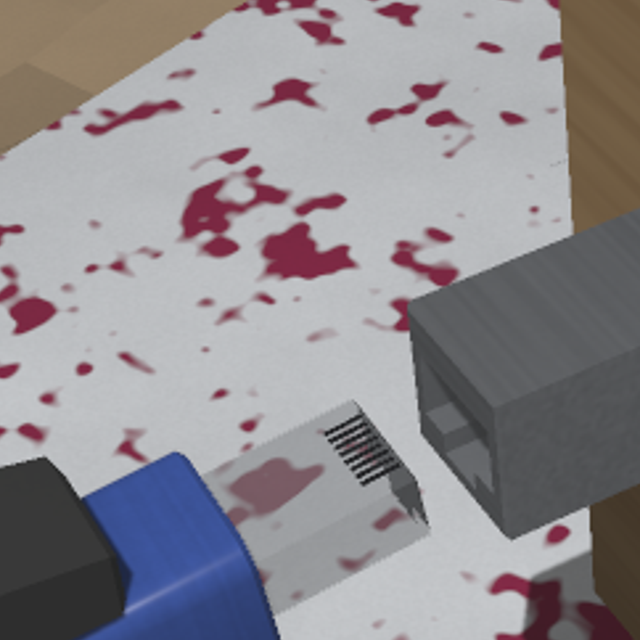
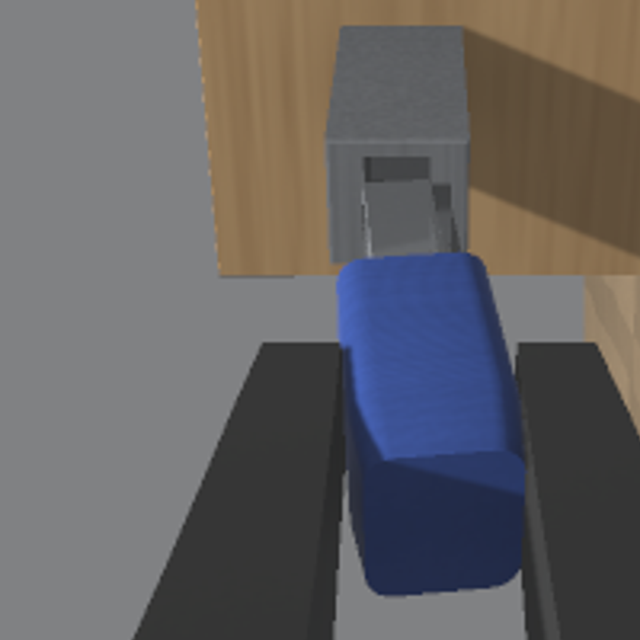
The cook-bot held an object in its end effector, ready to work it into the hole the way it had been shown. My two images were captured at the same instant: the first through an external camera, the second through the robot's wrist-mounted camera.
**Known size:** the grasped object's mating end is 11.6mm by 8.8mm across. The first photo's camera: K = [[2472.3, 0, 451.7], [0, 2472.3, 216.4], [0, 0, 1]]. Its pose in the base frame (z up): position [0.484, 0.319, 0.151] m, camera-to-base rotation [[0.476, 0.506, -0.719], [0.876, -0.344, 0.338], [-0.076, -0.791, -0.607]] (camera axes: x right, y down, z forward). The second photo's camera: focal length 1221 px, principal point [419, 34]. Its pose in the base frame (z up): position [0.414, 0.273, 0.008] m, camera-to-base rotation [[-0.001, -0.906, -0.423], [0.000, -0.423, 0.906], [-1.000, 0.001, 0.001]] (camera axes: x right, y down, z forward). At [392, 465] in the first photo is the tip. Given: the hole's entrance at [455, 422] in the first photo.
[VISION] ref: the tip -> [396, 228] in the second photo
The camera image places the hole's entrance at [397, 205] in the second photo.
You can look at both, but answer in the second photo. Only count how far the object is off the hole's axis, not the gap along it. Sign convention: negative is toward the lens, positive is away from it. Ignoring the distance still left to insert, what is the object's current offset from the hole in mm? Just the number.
-2

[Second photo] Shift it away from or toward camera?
Away

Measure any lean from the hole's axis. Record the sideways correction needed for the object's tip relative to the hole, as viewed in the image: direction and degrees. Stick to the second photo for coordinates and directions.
Right, 6°

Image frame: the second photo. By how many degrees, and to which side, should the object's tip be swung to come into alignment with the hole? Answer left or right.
6 degrees, right
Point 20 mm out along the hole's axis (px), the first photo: [241, 512]
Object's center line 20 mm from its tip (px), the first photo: [176, 576]
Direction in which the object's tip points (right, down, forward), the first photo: [0.87, -0.42, 0.27]
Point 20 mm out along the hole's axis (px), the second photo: [394, 324]
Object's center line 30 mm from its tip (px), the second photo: [430, 443]
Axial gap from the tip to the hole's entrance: 0.7 cm
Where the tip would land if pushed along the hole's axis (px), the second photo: [397, 191]
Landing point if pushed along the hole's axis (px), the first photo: [465, 433]
